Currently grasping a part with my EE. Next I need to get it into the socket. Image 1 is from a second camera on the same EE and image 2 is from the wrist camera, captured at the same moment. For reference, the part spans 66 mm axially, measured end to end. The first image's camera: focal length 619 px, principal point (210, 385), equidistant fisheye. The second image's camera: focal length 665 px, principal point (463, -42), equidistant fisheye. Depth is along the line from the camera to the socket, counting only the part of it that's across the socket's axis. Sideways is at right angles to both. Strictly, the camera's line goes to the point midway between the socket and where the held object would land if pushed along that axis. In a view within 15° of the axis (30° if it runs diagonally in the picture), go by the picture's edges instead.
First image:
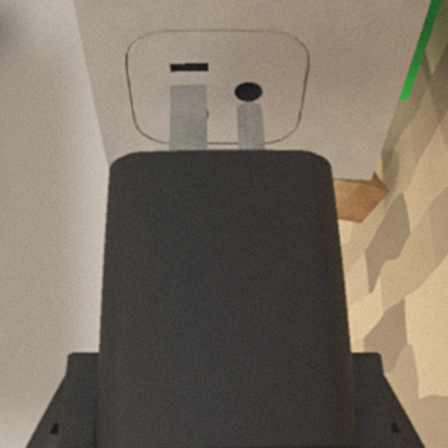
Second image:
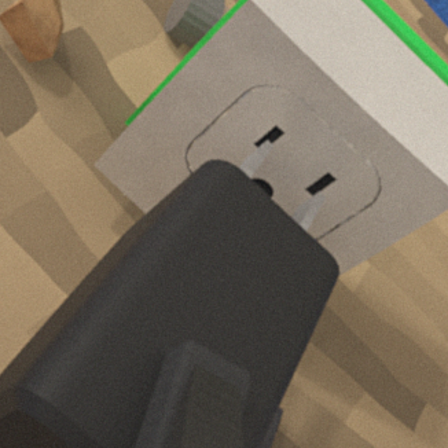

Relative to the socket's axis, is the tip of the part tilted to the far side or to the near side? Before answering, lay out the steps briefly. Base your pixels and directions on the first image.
If it were straight, the part would be seen about 45° from end-on
It's seen about 49° from end-on
Its back end leans 49 - 45 = 4° to the far side, so its tip points to the near side
=> Near side
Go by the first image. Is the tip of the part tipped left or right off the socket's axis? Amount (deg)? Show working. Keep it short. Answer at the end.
Tip at (217, 108)
50 mm back along its center line: (224, 366)
If it were straight, that would be at (219, 358)
The difference has a component of 4.3 px right
At about 6.75 px/mm, that's 4.3 / 6.75 = 0.6 mm
Its back end leans asin(0.6 / 50) = 1° that way, so its tip points left
=> 1° left
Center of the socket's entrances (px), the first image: (217, 91)
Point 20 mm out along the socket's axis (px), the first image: (218, 171)
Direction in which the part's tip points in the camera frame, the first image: [-0.02, -0.97, 0.26]
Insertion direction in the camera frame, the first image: [0.00, -0.94, 0.33]
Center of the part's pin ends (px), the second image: (270, 188)
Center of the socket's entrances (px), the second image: (278, 175)
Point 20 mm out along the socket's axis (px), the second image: (240, 246)
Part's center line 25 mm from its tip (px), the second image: (208, 278)
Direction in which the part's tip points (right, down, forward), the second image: [0.15, -0.28, 0.95]
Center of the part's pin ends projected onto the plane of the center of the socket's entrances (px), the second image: (277, 174)
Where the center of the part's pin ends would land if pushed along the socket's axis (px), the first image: (217, 92)
